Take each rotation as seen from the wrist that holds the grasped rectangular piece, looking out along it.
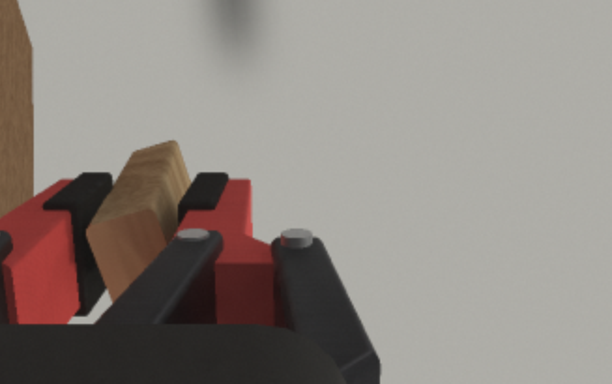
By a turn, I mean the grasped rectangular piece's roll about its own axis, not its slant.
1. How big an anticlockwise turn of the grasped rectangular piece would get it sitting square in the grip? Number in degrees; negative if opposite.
-15.6
